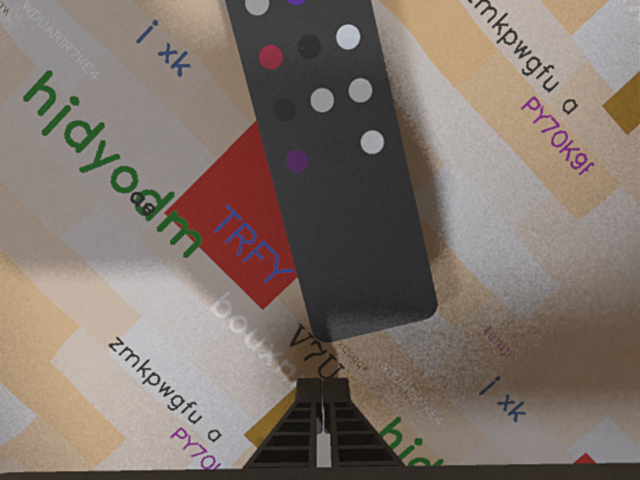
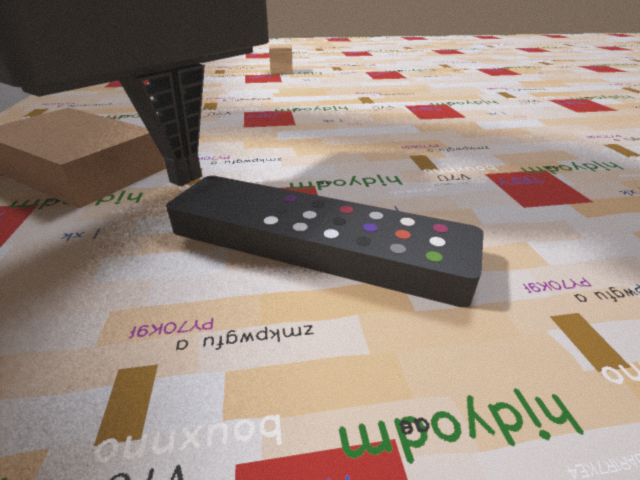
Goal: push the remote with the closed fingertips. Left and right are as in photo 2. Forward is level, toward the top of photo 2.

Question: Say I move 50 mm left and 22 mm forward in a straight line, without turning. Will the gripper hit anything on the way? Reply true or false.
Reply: true
